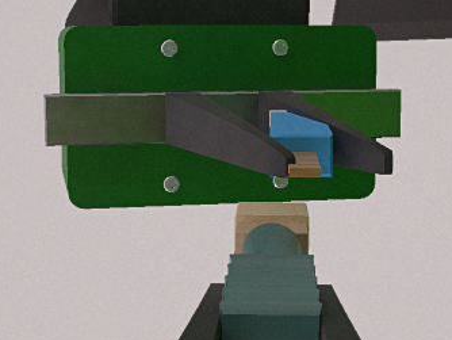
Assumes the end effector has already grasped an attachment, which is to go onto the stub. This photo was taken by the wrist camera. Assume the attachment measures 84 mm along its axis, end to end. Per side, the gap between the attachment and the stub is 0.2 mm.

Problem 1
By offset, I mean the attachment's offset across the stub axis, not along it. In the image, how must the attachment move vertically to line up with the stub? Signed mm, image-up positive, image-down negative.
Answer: +9.6 mm
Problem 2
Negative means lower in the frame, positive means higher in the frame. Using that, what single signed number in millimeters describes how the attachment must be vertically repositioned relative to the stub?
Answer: +9.6 mm
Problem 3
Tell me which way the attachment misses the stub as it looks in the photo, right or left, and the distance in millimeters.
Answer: Left, 6.2 millimeters
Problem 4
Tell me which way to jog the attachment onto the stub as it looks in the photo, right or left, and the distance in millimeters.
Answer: Right, 6.2 millimeters
